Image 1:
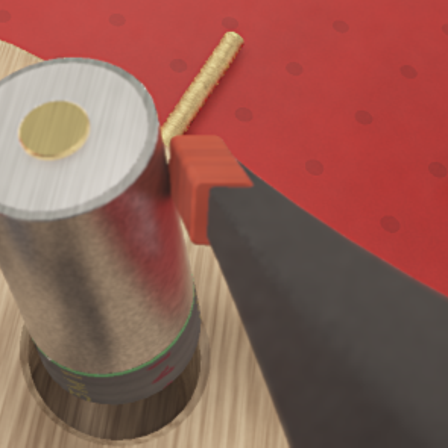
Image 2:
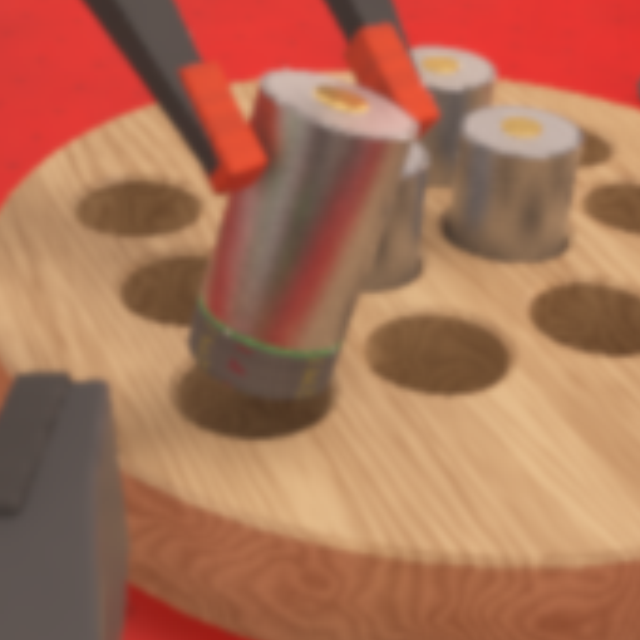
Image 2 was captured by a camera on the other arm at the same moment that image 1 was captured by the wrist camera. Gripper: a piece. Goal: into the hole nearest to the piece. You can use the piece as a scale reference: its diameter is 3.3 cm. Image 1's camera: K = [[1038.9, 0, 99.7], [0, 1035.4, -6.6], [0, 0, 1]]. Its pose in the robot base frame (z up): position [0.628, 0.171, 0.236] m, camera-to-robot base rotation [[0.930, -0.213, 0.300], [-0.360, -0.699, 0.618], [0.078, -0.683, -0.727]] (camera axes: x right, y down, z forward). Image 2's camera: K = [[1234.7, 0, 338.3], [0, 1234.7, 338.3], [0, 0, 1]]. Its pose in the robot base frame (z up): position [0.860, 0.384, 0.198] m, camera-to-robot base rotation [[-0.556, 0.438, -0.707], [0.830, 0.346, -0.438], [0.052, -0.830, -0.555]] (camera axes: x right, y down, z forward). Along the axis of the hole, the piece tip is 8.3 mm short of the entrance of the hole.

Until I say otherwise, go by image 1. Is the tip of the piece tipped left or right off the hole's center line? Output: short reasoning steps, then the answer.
Tip at (118, 324)
50 mm back along its center line: (68, 173)
If it were straight, that would be at (146, 187)
The difference has a component of 79.0 px left
At about 6.08 px/mm, that's 79.0 / 6.08 = 13.0 mm
Its back end leans asin(13.0 / 50) = 15° that way, so its tip points right
=> right
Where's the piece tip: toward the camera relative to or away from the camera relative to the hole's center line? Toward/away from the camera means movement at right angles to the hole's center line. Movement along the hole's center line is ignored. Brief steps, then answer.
Image 1: tip at (118, 324), hole at (115, 348)
Image 2: tip at (259, 358), hole at (255, 386)
Let g be the gap along the axis, d the offset away from image 1's camera, and s the offset to the right in image 1
s ≈ -0.4 mm
In image 1 it looks 4.5 mm out along the axis: 0.42 g + 0.91 d = 4.5
In image 2 it looks 6.2 mm out along the axis: 0.81 g - 0.55 d - 0.21 s = 6.2
Solving: g = 8.3 mm, d = 1.1 mm
=> away
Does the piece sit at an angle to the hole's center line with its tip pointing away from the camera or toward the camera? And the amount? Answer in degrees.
toward, 1 degree
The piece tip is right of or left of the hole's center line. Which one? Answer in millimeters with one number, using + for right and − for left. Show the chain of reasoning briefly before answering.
Tip at (118, 324), hole at (115, 348)
Gap along the axis ≈ 8.3 mm
Pushed straight in, it lands at (114, 342)
Its miss has a component of 2.0 px left
Scale that way ≈ 4.93 px/mm
Offset = 2.0 / 4.93 = 0.4 mm
=> -0.4
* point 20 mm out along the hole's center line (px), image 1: (124, 302)
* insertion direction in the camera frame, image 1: [-0.08, 0.68, 0.73]
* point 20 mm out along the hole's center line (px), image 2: (256, 311)
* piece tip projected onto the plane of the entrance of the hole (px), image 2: (258, 388)
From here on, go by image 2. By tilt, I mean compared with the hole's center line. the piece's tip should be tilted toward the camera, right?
no
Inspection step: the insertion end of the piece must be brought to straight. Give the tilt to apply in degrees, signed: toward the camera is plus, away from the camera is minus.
-5°
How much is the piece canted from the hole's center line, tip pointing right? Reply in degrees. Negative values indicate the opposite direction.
-14
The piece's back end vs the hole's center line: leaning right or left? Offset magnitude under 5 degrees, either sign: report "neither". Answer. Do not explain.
right
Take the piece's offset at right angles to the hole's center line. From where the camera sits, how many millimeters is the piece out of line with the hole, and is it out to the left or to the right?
0.8 mm, to the right
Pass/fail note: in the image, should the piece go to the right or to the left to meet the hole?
To the left
